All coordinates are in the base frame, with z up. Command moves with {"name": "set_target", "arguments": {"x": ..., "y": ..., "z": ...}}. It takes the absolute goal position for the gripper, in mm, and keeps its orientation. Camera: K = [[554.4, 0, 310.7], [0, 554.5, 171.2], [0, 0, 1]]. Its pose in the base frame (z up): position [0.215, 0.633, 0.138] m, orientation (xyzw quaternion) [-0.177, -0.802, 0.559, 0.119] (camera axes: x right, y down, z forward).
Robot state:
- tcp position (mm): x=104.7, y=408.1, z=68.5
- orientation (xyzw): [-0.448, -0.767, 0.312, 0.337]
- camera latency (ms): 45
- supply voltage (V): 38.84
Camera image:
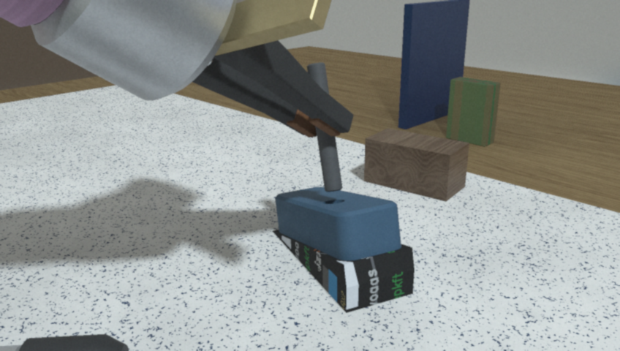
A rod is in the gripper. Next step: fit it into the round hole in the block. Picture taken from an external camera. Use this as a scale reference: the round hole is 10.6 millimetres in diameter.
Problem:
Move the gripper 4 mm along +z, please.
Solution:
{"name": "set_target", "arguments": {"x": 104.7, "y": 408.1, "z": 72.5}}
